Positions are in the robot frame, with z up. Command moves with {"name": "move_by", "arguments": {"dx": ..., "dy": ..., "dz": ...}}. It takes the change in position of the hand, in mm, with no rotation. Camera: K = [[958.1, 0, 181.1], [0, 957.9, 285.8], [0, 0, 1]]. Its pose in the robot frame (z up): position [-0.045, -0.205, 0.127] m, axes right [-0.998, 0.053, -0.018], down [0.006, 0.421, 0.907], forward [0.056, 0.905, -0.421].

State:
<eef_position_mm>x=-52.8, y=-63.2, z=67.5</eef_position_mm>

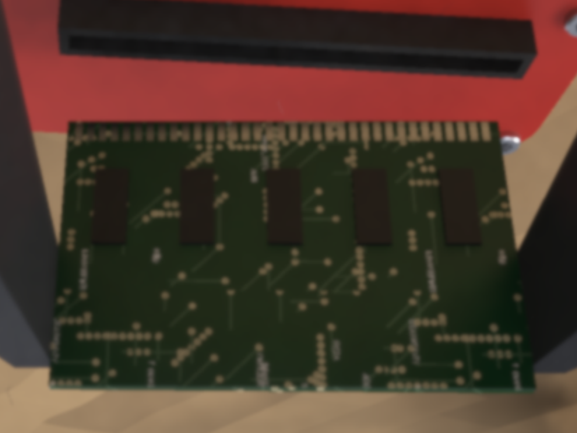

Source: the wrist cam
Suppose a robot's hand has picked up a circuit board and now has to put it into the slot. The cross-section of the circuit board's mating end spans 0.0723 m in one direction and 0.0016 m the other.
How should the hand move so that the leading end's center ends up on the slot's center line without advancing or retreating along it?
{"name": "move_by", "arguments": {"dx": -2.3, "dy": -9.7, "dz": 0.0}}
